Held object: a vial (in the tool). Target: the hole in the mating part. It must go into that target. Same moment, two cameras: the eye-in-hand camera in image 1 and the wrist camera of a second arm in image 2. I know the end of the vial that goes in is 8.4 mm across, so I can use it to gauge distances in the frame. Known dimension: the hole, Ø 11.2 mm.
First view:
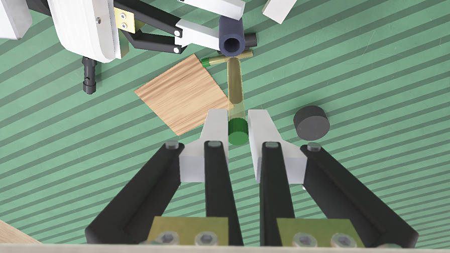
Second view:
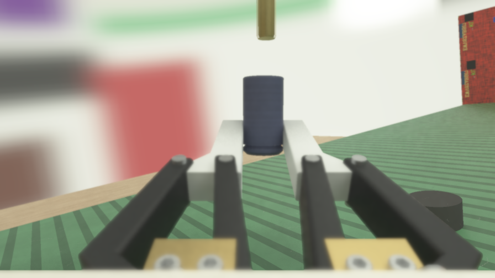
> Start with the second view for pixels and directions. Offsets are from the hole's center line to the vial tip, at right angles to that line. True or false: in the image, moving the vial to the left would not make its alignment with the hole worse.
True
